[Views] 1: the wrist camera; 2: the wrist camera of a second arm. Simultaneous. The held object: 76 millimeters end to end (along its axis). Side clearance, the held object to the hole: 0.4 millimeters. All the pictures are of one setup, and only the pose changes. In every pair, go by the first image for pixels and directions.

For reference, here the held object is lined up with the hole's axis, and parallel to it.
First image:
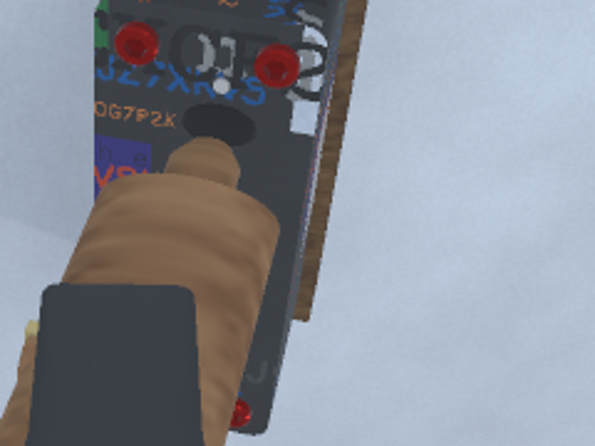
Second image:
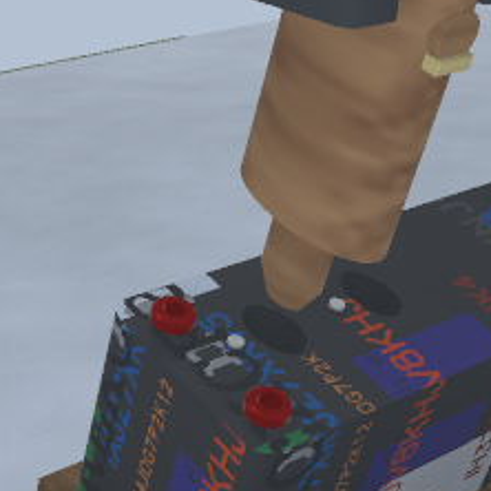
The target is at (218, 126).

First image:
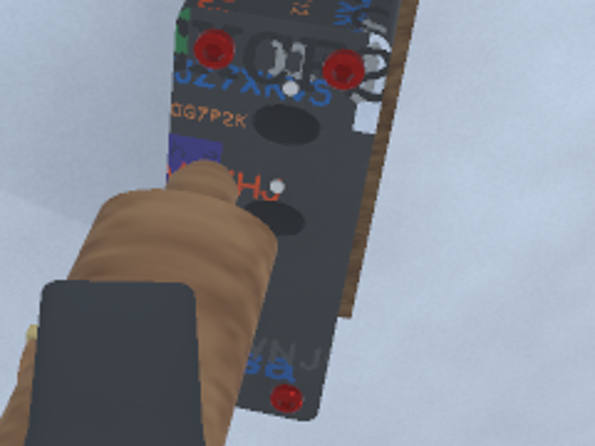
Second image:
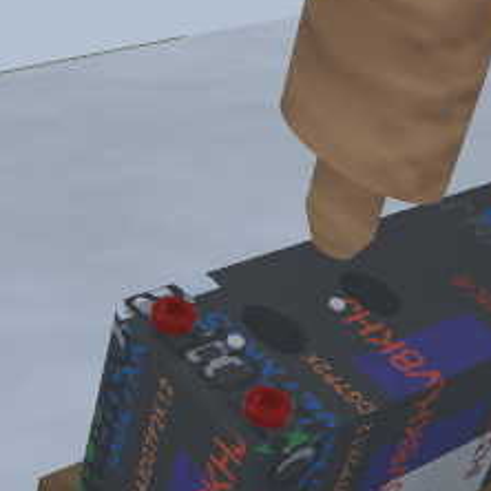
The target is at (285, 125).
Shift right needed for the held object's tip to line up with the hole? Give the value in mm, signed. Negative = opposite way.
7.6

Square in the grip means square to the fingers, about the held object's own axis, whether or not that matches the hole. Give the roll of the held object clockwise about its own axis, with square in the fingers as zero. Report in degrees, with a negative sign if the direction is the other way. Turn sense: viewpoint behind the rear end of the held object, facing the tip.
0
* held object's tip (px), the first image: (208, 172)
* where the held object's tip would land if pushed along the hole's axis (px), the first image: (236, 92)
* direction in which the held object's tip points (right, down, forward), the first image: [0.26, -0.61, 0.75]

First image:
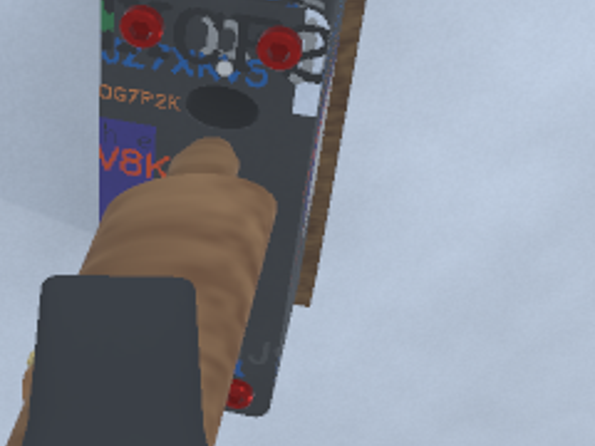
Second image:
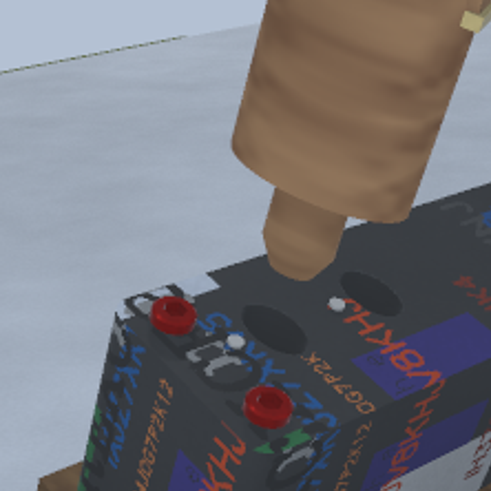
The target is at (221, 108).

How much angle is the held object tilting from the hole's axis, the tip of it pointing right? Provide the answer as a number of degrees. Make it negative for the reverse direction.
0

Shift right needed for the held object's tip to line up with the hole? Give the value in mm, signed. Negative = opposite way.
-0.3

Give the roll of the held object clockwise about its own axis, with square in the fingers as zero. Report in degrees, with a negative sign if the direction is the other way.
-24
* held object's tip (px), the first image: (210, 149)
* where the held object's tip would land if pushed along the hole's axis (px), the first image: (224, 108)
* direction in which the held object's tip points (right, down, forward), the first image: [0.26, -0.67, 0.70]
